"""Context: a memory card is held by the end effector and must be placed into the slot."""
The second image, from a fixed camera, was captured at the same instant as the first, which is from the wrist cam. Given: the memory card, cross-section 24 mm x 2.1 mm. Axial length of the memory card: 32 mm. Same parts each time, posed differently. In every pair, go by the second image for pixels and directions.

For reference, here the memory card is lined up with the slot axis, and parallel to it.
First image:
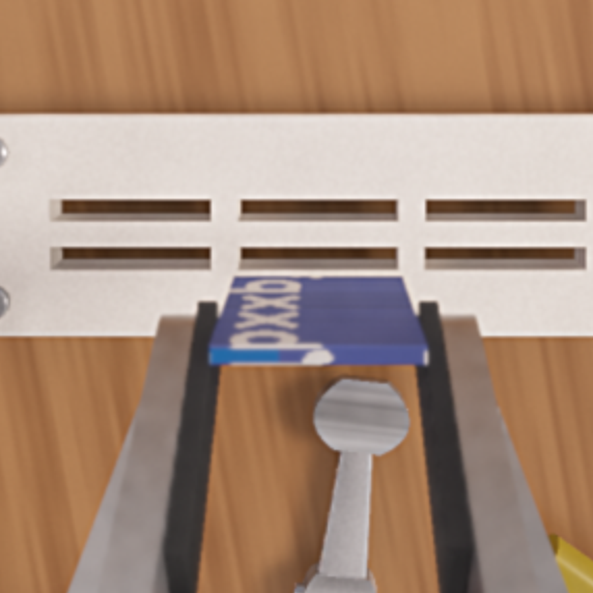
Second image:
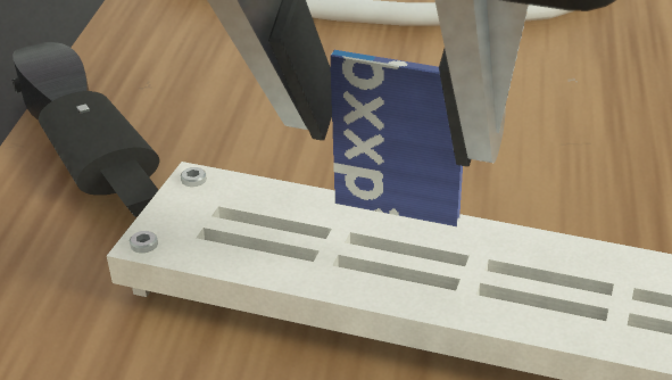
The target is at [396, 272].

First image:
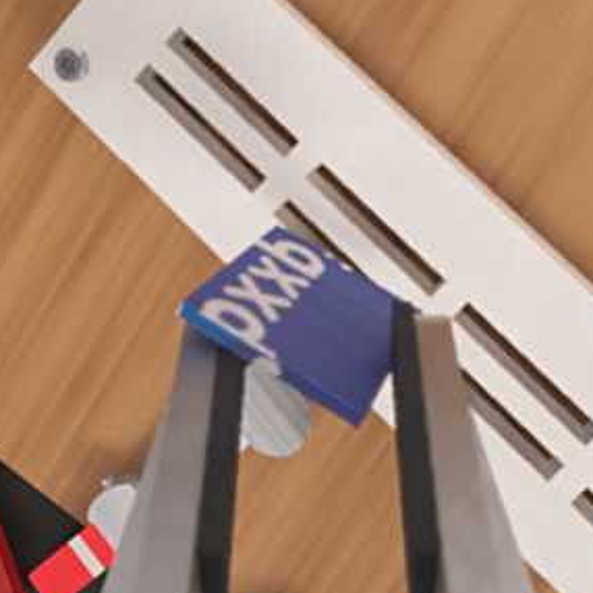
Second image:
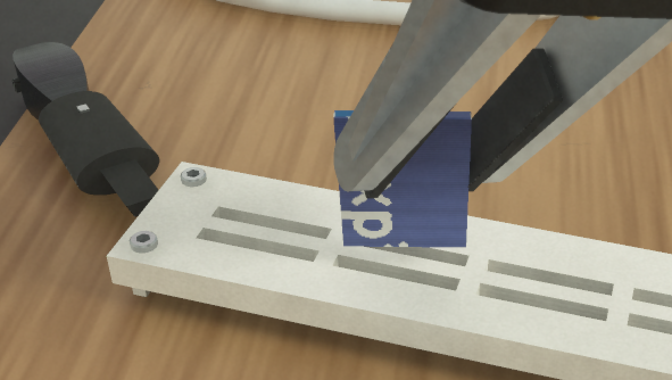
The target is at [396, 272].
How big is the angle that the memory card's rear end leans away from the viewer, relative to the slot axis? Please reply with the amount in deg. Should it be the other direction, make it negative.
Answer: -6
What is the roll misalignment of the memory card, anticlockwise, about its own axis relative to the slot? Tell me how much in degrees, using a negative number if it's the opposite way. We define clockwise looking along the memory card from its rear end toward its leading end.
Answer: 15
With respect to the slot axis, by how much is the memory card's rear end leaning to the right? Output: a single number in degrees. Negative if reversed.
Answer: -2
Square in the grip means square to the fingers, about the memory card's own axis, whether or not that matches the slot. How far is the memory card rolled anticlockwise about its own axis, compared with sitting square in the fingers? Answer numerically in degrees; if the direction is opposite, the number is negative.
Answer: -26
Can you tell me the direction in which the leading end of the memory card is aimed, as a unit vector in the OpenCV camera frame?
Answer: [0.00, 0.69, 0.73]

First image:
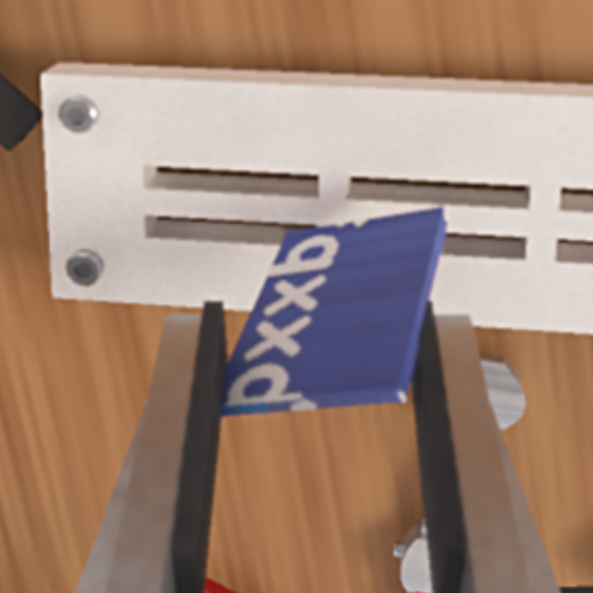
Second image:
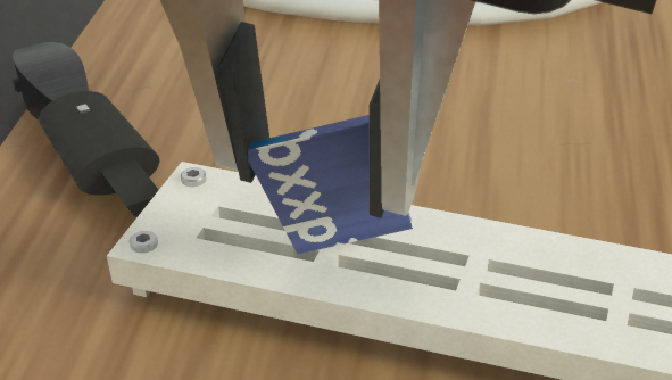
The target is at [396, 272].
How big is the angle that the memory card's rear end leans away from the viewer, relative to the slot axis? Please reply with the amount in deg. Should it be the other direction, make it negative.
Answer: -14
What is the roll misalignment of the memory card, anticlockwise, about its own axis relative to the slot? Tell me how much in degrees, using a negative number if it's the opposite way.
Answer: 21
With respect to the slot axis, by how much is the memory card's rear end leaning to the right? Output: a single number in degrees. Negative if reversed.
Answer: -14
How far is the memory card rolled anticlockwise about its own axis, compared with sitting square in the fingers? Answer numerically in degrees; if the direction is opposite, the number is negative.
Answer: 23
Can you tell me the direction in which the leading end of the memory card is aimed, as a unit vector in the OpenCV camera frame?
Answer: [0.20, 0.56, 0.81]

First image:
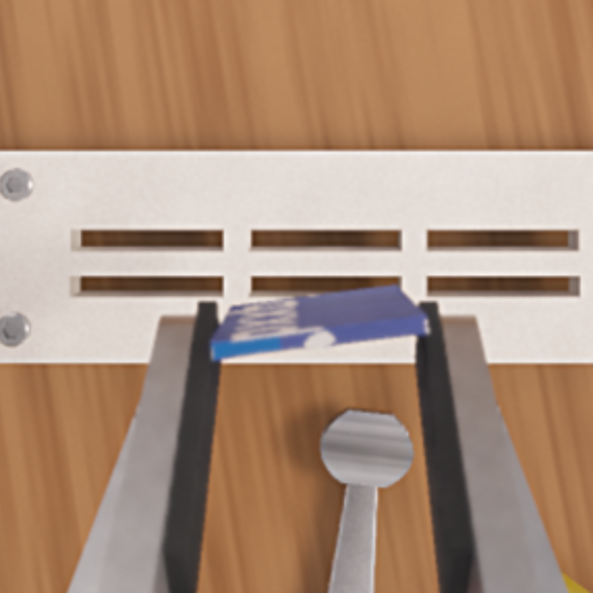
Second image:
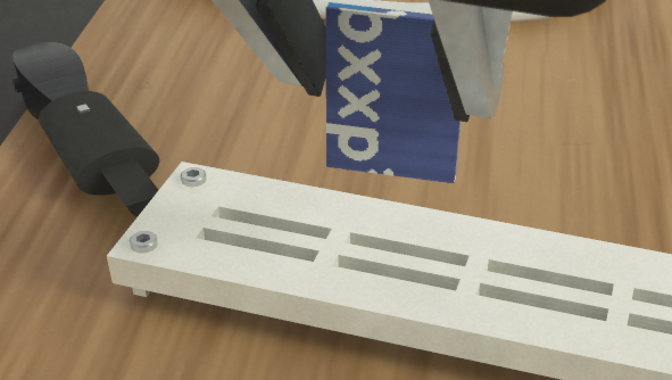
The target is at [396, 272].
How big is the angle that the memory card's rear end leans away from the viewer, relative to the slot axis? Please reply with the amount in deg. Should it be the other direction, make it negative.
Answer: 2
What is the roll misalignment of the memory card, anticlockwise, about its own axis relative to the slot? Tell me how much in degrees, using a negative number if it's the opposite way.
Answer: 7
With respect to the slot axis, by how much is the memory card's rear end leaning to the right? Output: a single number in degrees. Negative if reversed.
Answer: 2
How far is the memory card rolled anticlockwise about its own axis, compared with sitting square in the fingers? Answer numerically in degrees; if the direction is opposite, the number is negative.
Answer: 7
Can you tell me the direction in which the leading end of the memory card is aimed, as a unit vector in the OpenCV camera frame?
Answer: [-0.06, 0.78, 0.63]

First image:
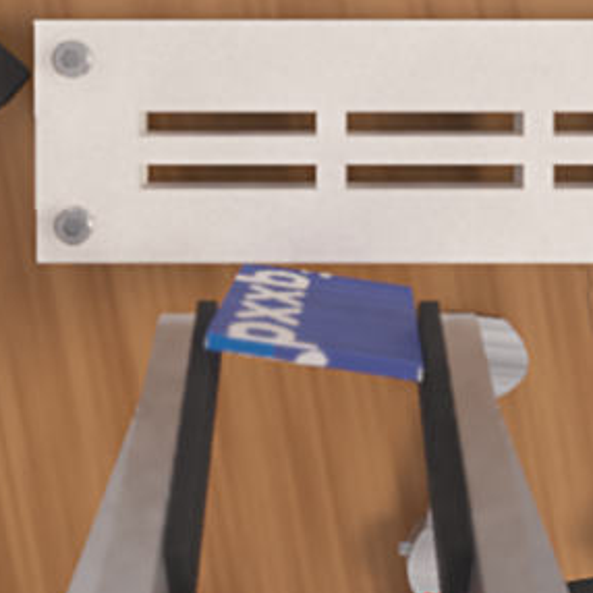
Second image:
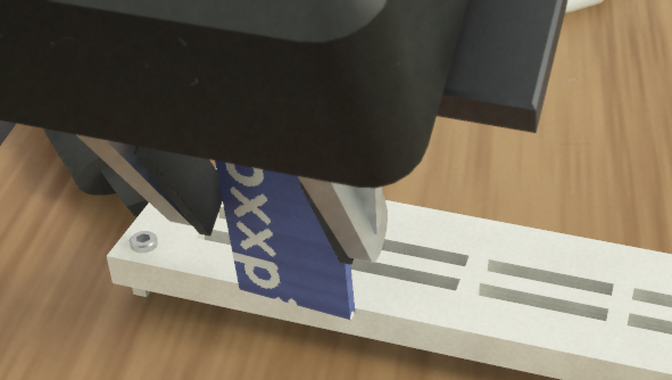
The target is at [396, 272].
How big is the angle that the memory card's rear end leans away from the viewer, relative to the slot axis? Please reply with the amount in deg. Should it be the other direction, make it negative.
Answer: 1
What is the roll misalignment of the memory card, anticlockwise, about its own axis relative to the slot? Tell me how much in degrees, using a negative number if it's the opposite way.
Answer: -8
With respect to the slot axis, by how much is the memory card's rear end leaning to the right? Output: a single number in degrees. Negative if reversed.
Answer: -3
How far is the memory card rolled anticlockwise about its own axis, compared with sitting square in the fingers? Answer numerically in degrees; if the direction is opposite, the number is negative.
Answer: -8
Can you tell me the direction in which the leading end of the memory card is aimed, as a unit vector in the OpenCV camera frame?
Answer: [0.03, 0.76, 0.65]

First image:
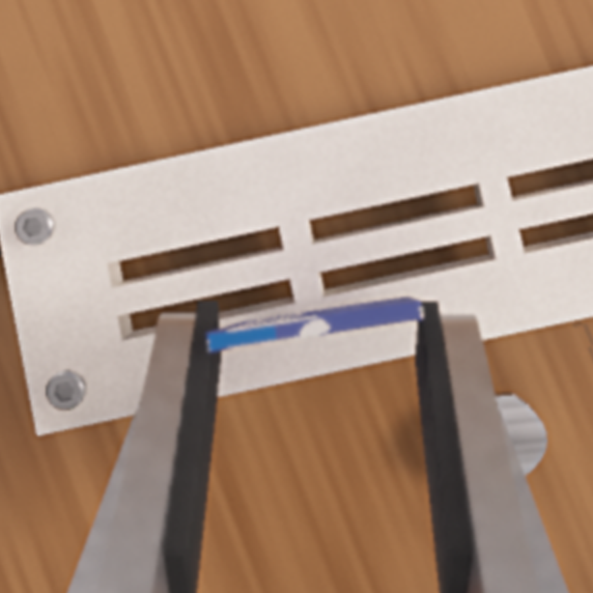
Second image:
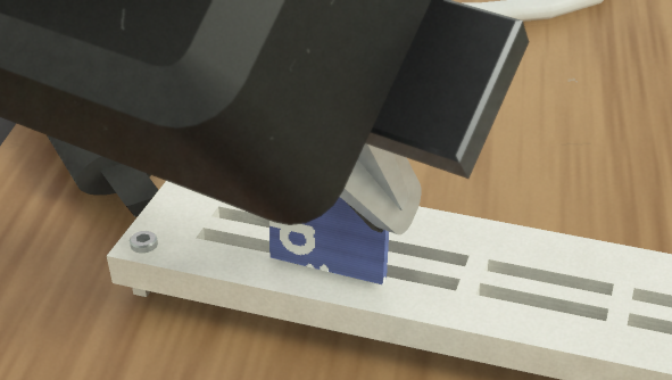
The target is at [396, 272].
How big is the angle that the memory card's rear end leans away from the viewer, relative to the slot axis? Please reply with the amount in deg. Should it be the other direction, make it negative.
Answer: 7
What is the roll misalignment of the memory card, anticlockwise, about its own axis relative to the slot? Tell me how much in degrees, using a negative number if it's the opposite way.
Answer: -3
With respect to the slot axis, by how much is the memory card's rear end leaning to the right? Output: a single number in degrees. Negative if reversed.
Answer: 3
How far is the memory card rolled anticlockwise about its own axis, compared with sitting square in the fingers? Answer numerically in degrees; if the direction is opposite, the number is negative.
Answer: 9
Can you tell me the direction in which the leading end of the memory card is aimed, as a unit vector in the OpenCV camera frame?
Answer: [-0.07, 0.83, 0.55]
